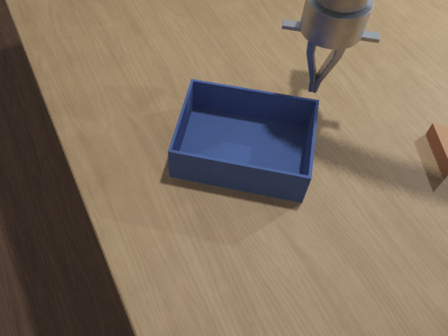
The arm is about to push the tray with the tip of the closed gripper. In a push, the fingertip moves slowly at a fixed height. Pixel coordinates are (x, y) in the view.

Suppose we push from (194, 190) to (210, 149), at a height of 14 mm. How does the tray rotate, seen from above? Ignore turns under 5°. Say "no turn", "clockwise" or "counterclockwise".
clockwise
